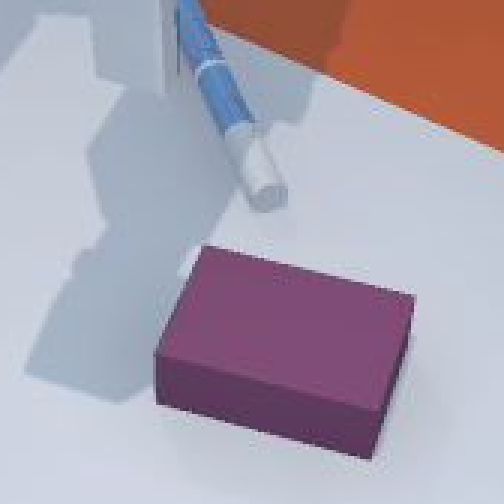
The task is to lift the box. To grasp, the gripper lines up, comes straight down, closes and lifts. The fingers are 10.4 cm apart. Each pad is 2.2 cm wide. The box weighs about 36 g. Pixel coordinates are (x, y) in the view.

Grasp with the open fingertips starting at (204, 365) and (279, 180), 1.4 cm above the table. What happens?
A finger hits the box on the way in.
